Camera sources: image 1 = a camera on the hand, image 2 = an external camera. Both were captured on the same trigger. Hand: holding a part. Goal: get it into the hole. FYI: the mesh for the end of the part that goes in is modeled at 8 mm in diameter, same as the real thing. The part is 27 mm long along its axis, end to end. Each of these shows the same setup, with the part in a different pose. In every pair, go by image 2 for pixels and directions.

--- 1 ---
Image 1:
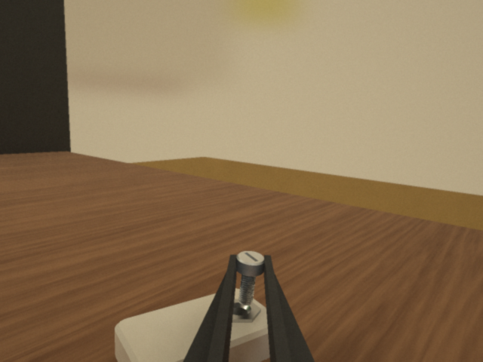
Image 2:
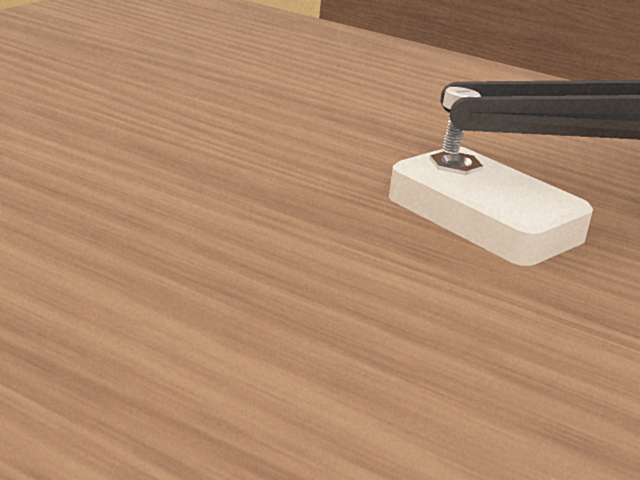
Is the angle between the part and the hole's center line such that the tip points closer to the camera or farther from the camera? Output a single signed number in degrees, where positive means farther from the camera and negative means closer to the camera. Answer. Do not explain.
-5
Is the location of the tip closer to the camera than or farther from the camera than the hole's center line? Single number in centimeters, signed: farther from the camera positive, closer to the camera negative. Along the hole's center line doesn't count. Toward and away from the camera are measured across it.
+0.23
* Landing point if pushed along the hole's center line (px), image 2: (449, 157)
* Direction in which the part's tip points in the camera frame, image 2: [-0.16, 0.91, 0.38]

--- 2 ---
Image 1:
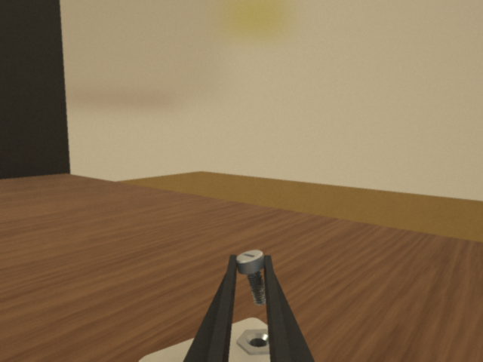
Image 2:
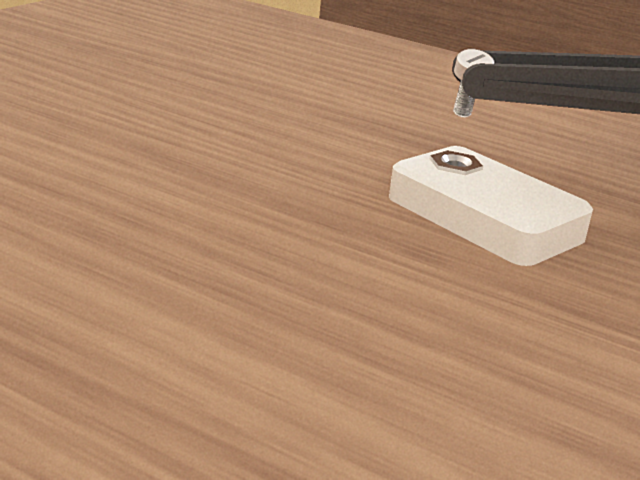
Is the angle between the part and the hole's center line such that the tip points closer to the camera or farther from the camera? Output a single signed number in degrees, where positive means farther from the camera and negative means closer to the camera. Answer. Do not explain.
+16
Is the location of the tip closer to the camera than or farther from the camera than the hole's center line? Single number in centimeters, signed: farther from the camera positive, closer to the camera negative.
+0.14
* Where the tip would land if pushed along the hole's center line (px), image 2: (454, 158)
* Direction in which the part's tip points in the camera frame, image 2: [-0.11, 0.72, 0.68]

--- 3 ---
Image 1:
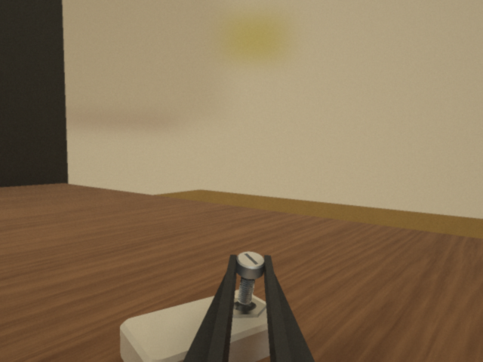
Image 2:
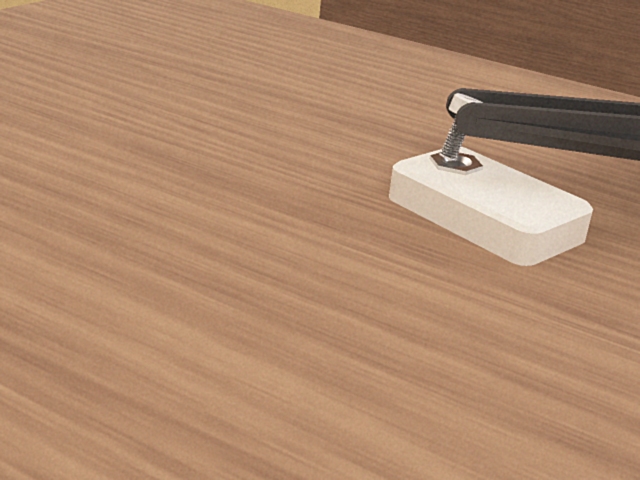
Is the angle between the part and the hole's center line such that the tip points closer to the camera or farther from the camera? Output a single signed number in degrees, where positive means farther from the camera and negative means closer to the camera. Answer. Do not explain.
-12
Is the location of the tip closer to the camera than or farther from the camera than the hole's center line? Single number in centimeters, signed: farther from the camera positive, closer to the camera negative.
-0.11
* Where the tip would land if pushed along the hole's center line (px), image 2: (447, 159)
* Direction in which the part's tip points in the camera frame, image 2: [-0.35, 0.89, 0.29]
